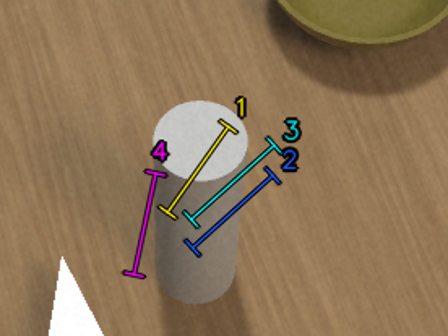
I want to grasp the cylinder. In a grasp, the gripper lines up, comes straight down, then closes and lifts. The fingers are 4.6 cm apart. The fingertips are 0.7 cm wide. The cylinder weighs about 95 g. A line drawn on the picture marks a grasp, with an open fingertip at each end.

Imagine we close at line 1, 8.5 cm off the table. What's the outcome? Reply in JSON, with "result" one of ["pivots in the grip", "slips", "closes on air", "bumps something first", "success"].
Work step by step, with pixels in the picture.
Open fingertips: (167, 212) and (228, 126)
Way in: clear.
The fingers overlap it by 2.1 cm from their tips.
Width at the pads: 3.5 cm
Once gripped, the pads press on it head-on.
Weight: about 95 g
Center of mass: (197, 209), 0.0 cm horizontally from the middle of where it's gripped
The pads can hold that.
Answer: {"result": "success"}
